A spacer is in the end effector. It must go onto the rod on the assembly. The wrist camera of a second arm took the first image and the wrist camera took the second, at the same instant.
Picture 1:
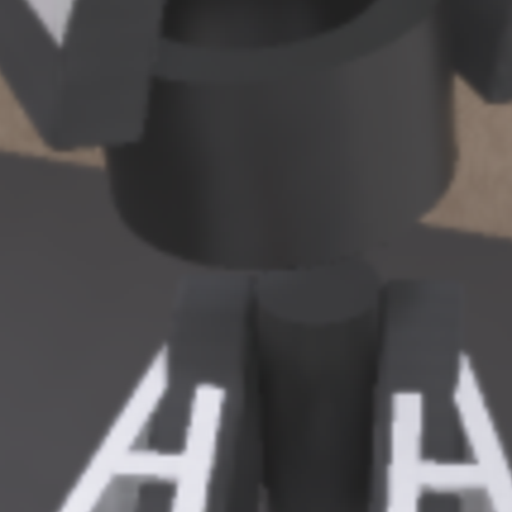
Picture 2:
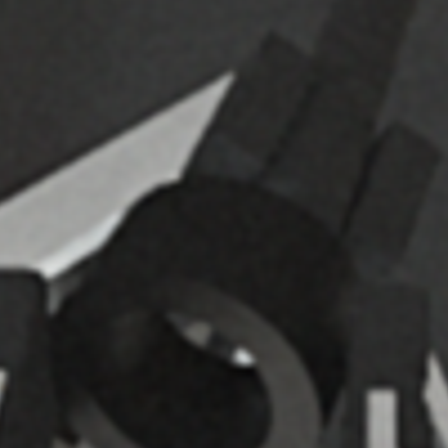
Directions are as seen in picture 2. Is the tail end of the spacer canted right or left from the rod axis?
left
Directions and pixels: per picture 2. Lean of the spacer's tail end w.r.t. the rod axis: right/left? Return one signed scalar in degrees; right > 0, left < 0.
-5
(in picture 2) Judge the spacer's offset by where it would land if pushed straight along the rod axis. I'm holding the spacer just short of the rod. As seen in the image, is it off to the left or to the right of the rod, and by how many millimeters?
To the left, 2.7 mm
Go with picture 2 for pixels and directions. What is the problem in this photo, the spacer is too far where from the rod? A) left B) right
A
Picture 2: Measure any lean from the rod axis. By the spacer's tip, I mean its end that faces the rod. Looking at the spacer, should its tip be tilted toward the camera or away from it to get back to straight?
away
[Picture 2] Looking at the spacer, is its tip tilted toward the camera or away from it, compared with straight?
toward
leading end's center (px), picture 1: (284, 166)
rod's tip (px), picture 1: (318, 285)
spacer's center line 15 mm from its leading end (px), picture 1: (262, 6)
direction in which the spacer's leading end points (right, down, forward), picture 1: [0.10, 0.81, 0.58]
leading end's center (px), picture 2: (236, 289)
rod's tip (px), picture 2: (290, 222)
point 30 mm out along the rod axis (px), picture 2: (221, 400)
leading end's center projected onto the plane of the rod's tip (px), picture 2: (265, 218)
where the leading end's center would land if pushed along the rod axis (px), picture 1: (289, 295)
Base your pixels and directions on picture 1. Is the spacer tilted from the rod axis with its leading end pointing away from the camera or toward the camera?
away
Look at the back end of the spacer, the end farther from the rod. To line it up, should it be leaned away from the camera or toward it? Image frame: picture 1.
Away
